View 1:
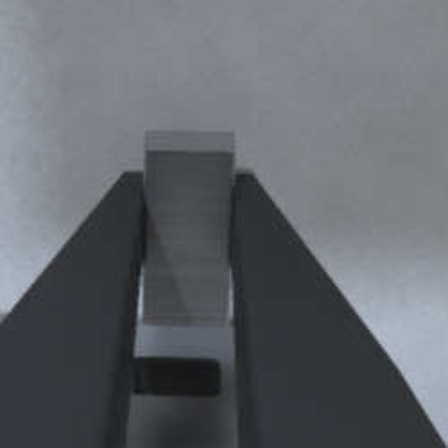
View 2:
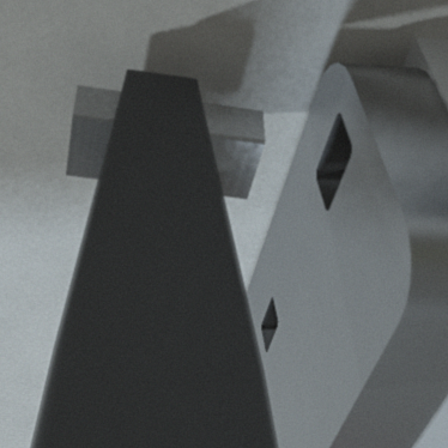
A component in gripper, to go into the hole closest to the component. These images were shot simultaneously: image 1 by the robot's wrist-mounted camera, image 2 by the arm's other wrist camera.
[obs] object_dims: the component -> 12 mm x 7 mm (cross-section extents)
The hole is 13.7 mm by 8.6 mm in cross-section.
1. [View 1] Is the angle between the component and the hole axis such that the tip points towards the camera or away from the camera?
towards
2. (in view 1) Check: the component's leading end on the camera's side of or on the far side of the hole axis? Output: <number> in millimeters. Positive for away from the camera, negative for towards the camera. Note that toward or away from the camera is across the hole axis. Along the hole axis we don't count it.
-0.8
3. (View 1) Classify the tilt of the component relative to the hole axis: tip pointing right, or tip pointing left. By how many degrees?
0.3° left
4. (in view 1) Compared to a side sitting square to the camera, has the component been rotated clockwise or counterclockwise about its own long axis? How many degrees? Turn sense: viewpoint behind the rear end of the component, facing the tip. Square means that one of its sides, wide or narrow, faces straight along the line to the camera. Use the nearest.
0.0°
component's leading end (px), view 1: (185, 313)
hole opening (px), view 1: (174, 376)
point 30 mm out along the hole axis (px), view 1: (177, 205)
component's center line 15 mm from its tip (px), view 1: (187, 218)
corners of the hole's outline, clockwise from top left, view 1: (130, 355), (220, 358), (221, 397), (126, 394)
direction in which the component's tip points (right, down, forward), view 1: [-0.01, 0.91, 0.42]
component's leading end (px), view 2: (254, 155)
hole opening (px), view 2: (333, 162)
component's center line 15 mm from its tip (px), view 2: (151, 141)
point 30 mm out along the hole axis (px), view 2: (131, 153)
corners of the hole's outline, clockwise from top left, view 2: (339, 108), (354, 149), (327, 215), (314, 173)
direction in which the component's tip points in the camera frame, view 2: [0.99, 0.14, 0.06]
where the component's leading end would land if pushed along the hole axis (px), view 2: (336, 159)
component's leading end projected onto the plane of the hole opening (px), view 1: (184, 379)
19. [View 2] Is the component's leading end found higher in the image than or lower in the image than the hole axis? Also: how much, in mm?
0.5 mm higher
